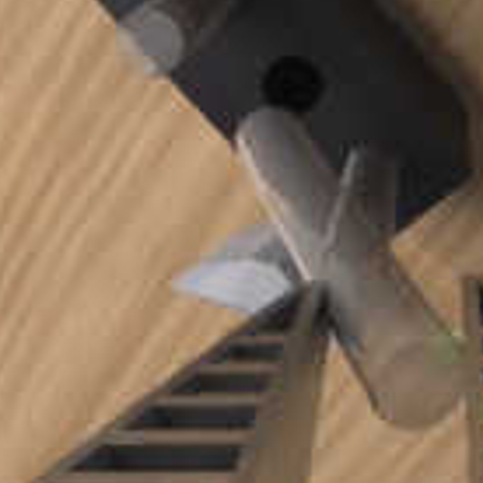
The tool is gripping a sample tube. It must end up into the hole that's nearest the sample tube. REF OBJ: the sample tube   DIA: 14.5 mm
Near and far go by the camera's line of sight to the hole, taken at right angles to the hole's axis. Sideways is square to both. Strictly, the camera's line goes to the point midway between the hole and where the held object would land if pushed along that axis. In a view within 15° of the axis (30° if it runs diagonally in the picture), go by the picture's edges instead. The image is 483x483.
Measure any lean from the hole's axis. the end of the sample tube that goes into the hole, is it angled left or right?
left
